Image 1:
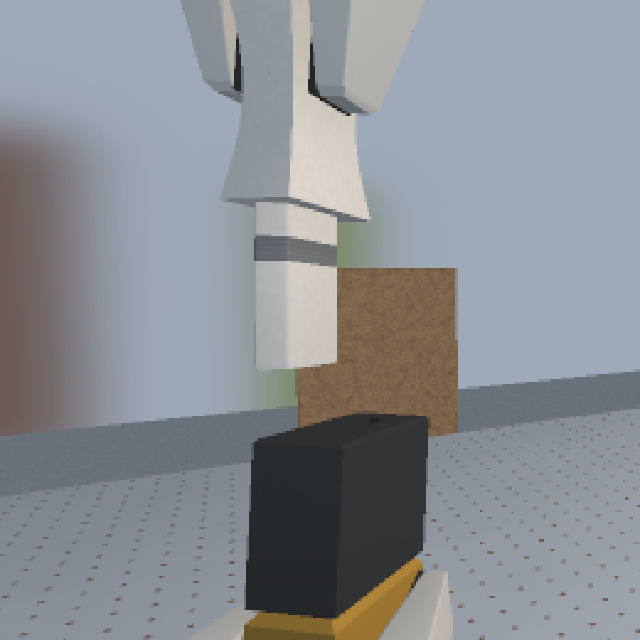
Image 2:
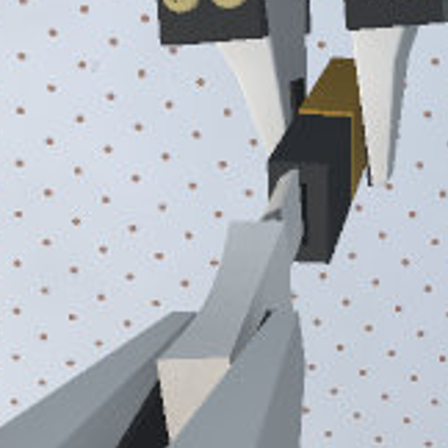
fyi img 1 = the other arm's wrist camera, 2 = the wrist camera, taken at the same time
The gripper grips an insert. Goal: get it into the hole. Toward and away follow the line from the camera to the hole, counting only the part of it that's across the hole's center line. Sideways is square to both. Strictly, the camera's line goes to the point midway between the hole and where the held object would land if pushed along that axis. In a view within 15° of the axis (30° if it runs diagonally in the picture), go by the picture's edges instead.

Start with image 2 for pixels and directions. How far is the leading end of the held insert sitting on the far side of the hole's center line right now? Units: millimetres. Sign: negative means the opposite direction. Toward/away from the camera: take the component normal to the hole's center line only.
-7
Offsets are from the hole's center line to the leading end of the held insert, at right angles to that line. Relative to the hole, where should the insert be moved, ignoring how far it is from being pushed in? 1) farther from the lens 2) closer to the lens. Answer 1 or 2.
1
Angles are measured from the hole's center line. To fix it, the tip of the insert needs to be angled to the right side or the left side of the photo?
It needs to be angled to the right side.
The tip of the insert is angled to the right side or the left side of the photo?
It is angled to the left side.
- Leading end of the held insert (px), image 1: (303, 365)
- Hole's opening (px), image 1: (351, 425)
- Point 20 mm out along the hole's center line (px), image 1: (359, 251)
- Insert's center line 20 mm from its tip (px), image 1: (303, 174)
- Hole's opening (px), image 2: (298, 214)
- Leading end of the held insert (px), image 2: (291, 201)
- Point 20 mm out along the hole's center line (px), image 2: (257, 300)
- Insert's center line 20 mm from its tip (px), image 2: (254, 293)
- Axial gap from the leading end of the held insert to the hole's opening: 7 mm
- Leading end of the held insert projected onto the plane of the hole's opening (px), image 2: (305, 174)
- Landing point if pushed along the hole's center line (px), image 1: (299, 437)
